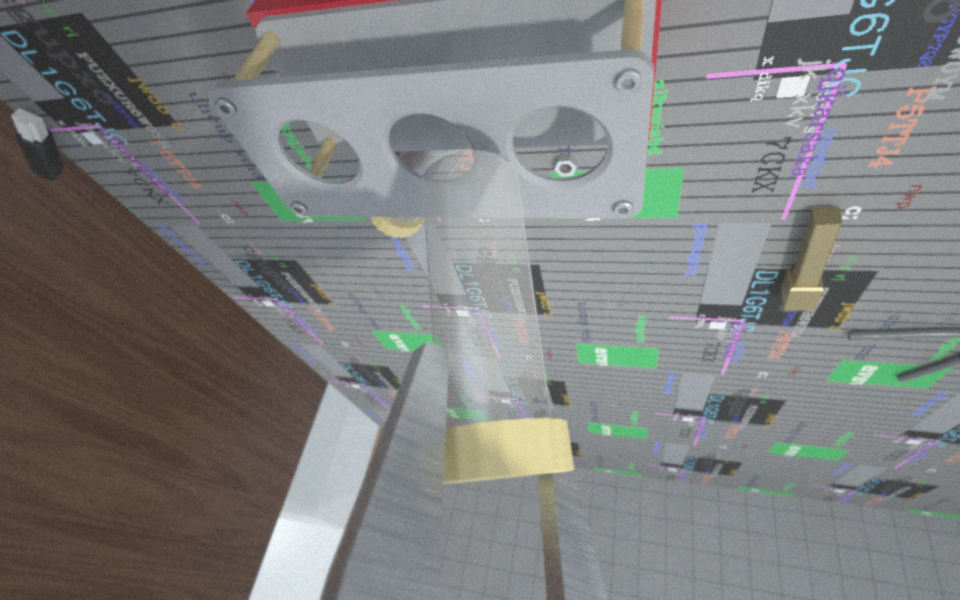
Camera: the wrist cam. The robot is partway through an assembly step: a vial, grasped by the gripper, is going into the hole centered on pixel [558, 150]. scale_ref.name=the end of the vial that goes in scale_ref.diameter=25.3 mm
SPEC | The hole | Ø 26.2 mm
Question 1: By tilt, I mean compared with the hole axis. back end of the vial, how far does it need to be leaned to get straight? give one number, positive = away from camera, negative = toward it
-9°

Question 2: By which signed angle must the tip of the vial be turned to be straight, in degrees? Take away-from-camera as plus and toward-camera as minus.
+9°

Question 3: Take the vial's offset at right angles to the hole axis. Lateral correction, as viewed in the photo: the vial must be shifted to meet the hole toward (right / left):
Right

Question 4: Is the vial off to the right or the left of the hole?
It's off to the left.

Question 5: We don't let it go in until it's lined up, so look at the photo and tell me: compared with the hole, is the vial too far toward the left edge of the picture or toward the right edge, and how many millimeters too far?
Toward the left edge, 22.0 mm

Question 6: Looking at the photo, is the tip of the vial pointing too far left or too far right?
It's pointing too far left.

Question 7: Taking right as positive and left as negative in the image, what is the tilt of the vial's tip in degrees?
-17°
